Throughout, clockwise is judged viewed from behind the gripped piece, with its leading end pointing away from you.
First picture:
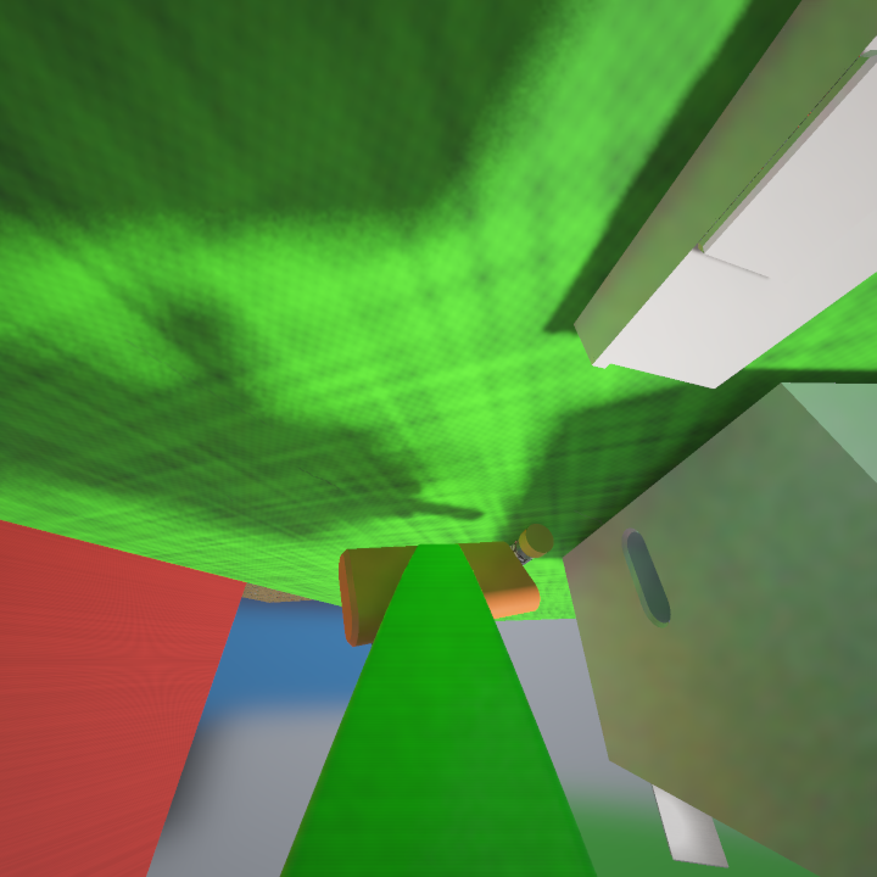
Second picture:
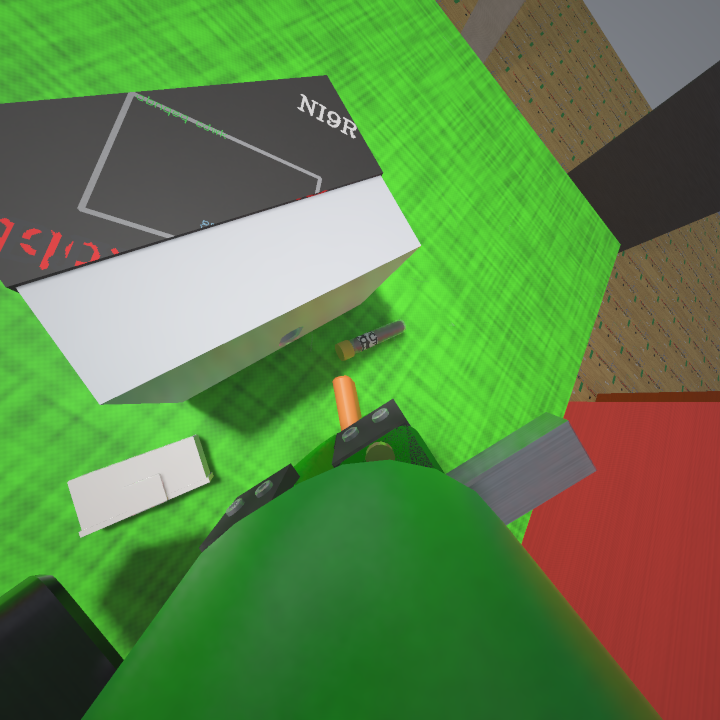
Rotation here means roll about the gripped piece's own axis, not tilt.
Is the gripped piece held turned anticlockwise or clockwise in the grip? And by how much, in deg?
3° clockwise
